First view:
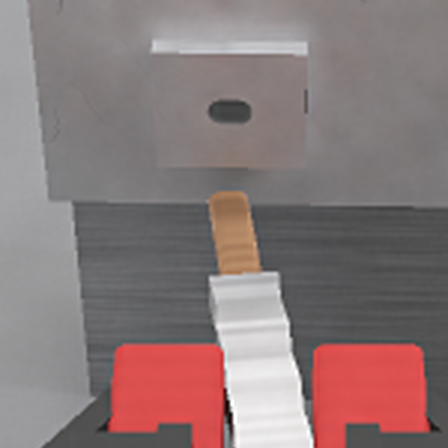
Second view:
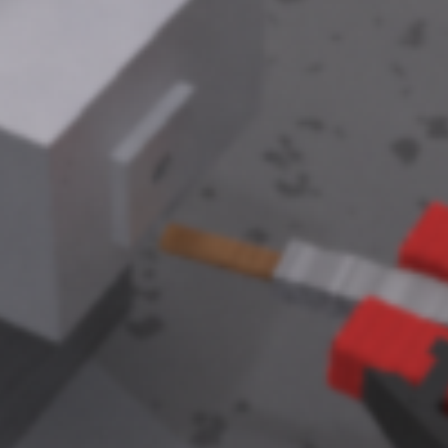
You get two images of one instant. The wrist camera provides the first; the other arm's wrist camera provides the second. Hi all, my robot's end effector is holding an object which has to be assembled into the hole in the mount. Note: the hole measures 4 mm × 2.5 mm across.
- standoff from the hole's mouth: 0.4 mm
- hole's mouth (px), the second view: (162, 168)

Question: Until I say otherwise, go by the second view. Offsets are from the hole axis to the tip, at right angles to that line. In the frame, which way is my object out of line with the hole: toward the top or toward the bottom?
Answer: bottom

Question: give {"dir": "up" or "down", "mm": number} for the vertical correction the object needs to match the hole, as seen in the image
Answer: {"dir": "up", "mm": 6.6}
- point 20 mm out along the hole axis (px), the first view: (219, 249)
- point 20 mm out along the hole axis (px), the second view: (331, 235)

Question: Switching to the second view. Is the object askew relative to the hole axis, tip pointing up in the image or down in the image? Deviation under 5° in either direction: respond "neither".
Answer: down

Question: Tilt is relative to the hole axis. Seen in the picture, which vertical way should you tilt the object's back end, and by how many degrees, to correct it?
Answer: Down, 6°
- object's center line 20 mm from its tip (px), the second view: (341, 285)
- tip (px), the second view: (165, 236)
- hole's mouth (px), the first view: (230, 112)
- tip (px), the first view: (227, 200)

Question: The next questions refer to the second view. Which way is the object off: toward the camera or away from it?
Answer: Away from the camera, 6.8 mm.

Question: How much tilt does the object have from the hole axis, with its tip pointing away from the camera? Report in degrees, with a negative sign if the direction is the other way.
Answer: -6
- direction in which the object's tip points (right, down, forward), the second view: [-0.93, -0.26, 0.28]
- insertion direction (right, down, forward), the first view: [0.02, -0.64, 0.77]
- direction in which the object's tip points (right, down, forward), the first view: [-0.12, -0.63, 0.77]
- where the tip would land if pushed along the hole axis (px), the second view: (161, 235)
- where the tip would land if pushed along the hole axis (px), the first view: (228, 197)

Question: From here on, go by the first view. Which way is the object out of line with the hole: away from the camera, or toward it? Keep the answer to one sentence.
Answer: It is out of line away from the camera.
